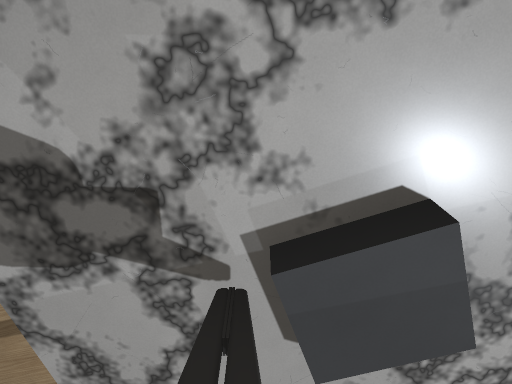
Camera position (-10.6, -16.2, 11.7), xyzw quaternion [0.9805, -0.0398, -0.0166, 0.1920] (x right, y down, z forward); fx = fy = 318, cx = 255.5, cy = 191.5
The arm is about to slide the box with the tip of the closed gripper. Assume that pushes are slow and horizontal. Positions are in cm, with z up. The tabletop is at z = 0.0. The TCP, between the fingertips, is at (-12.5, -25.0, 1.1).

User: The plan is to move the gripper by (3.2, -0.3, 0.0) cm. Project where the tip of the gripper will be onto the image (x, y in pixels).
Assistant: (310, 297)

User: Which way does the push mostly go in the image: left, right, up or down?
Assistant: right

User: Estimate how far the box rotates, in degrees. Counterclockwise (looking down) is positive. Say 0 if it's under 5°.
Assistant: 0
